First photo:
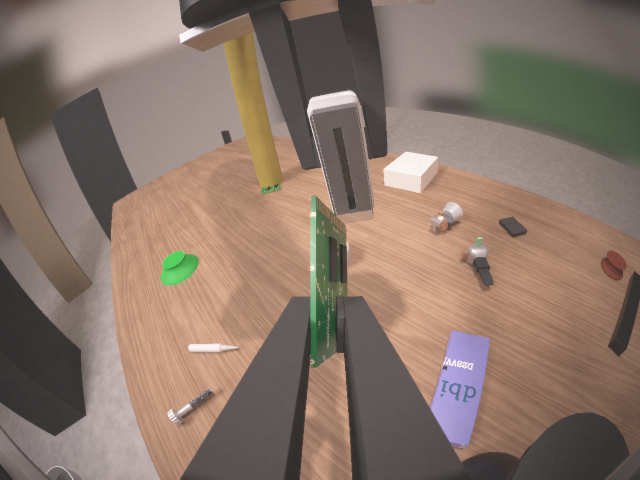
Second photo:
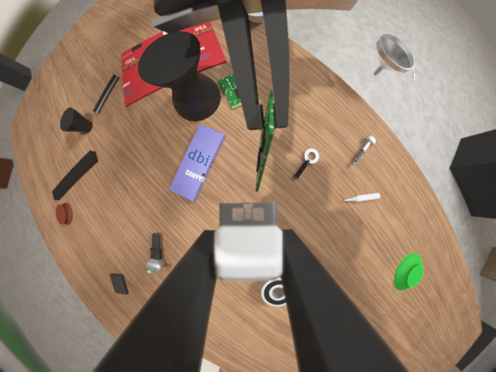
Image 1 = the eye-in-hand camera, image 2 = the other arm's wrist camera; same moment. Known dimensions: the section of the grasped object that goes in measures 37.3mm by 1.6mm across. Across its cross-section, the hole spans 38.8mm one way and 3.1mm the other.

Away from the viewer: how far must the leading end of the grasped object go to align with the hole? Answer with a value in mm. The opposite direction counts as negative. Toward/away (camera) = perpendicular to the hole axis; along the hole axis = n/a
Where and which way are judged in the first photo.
-5.7
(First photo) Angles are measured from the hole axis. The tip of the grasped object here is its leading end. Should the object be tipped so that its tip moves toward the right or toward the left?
Its tip should move toward the left.
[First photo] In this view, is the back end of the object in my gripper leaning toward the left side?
Yes
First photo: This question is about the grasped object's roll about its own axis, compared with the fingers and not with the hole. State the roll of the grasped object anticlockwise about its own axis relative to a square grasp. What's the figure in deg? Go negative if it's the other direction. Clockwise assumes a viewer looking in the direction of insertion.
+18
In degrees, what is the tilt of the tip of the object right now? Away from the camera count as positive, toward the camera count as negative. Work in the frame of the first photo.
-34°
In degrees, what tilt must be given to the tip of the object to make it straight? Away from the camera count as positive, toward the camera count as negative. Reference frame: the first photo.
+34°
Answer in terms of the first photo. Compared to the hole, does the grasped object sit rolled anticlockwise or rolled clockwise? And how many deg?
Anticlockwise, 6°
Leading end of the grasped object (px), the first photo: (331, 213)
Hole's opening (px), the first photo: (346, 173)
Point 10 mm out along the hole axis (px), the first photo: (347, 186)
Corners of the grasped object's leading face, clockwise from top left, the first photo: (310, 195), (315, 195), (346, 225), (342, 225)
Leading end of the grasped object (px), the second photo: (263, 166)
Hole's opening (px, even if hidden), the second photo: (248, 206)
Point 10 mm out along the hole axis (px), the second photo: (247, 183)
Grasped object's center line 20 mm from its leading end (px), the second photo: (264, 141)
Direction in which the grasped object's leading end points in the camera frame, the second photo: [-0.10, 0.75, -0.66]
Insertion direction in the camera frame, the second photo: [0.01, 0.99, -0.14]
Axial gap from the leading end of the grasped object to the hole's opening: 18.2 mm
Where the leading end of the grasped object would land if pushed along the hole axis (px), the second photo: (263, 206)
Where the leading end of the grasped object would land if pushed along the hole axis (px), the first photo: (331, 185)
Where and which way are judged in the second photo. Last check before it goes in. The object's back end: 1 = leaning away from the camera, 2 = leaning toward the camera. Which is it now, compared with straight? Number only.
1
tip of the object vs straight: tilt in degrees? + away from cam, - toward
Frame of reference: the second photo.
-33°
